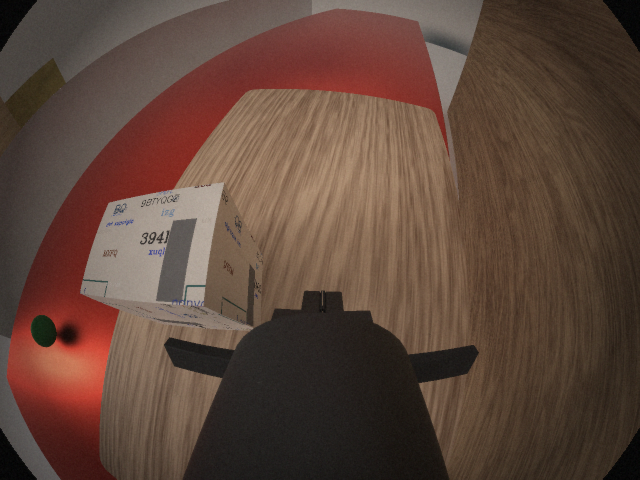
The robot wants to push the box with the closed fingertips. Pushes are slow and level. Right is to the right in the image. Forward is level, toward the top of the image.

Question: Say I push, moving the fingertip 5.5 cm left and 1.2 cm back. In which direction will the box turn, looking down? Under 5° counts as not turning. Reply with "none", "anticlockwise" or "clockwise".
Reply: clockwise

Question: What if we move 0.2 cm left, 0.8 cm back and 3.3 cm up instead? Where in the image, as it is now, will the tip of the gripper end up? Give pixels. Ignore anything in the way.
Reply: (317, 300)
